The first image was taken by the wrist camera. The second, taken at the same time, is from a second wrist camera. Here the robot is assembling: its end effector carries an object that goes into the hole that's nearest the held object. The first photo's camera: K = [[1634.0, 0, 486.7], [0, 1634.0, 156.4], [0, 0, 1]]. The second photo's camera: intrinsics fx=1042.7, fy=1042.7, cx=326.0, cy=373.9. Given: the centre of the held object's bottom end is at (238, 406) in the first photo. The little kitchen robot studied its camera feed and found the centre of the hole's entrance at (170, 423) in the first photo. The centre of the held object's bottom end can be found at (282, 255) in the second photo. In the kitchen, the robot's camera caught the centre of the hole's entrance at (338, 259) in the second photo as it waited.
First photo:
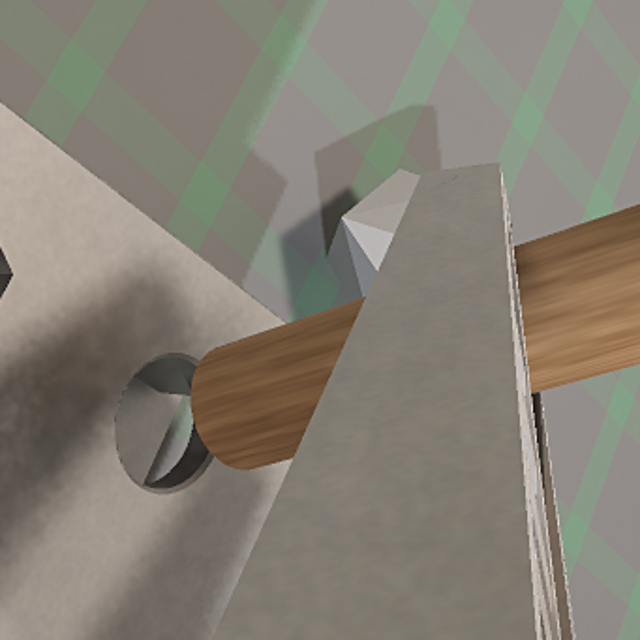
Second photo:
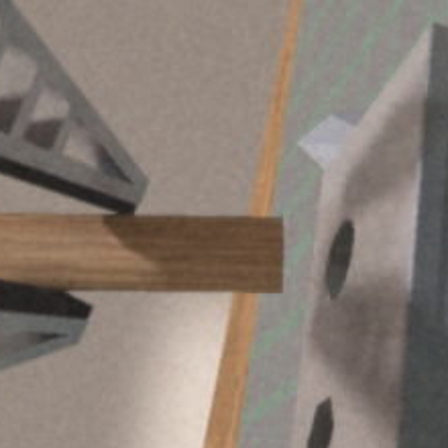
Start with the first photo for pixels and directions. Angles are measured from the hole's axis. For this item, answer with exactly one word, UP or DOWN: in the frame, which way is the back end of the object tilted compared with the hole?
UP
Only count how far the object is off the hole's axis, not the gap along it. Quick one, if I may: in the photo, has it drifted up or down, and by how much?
Up, 2 mm
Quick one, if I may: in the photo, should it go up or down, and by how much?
Down, 2 mm
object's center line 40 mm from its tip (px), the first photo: (567, 306)
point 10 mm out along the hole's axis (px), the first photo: (239, 431)
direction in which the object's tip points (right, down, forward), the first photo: [-0.77, 0.29, 0.57]
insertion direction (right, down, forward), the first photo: [-0.78, 0.02, 0.62]
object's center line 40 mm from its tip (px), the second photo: (31, 251)
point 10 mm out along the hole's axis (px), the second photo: (280, 246)
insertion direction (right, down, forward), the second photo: [0.94, 0.19, 0.28]
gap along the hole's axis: 9 mm
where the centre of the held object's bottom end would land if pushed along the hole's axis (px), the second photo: (333, 267)
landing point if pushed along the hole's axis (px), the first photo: (178, 400)
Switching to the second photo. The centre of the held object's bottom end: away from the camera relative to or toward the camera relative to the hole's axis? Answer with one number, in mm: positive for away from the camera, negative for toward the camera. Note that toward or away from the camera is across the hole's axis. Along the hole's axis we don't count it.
2
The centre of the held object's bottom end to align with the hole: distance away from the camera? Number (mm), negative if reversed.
-2
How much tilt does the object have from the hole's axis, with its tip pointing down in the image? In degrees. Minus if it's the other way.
-12
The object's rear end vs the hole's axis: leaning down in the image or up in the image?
down
